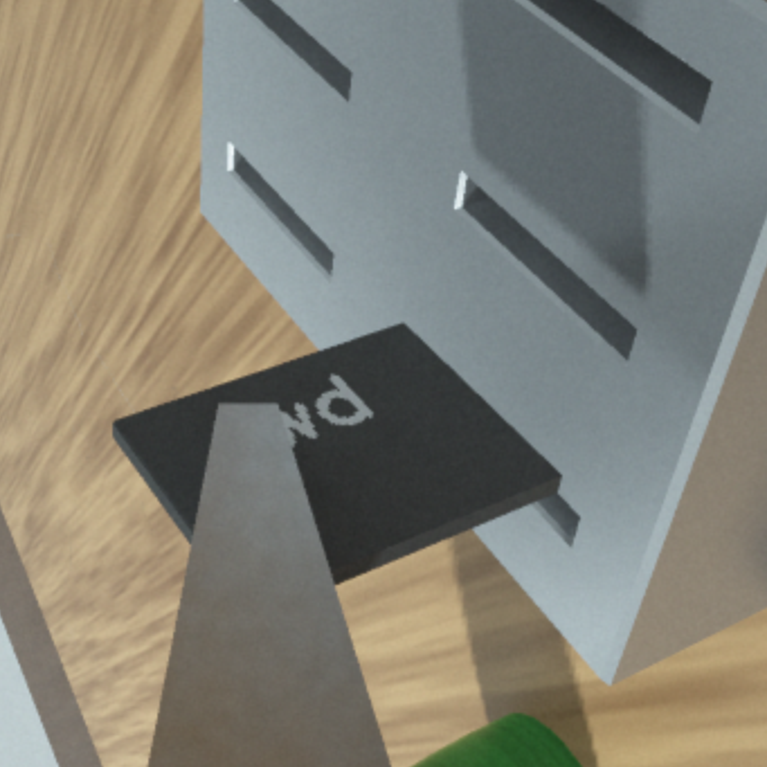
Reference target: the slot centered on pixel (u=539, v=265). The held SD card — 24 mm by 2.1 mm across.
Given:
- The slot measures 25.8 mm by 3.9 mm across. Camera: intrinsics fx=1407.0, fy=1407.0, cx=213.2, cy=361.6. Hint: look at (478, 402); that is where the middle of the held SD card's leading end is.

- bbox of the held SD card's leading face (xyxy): [402, 321, 564, 491]
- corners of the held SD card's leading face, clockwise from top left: (405, 321), (564, 474), (559, 491), (402, 338)
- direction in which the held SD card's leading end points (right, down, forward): [0.87, -0.29, 0.39]

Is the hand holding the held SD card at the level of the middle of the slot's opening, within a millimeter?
no
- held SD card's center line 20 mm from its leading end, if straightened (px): (293, 474)
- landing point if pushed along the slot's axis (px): (569, 366)

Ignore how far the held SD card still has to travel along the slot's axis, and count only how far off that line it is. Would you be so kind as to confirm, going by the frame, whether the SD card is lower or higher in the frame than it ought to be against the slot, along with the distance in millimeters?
Lower, 10.1 mm

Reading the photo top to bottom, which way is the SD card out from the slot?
Toward the bottom

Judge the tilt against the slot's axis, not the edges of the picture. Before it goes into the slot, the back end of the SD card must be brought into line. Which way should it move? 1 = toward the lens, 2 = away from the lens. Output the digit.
2

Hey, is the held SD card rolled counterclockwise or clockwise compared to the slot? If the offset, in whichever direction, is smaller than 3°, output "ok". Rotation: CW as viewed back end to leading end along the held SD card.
ok

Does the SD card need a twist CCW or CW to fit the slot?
It needs a 2.4° twist CW.

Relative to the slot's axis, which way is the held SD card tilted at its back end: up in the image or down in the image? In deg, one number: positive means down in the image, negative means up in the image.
-0.8
